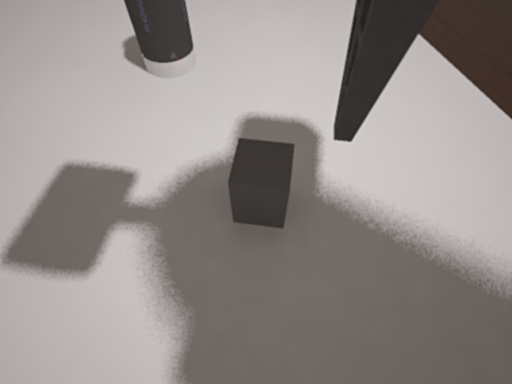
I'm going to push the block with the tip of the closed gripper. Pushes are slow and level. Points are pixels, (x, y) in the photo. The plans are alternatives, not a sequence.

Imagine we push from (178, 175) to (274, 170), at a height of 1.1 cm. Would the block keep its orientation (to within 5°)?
No

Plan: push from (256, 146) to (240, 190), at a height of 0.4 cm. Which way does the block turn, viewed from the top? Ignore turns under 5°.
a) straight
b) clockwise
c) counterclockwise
c

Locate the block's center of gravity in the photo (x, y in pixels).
(262, 185)
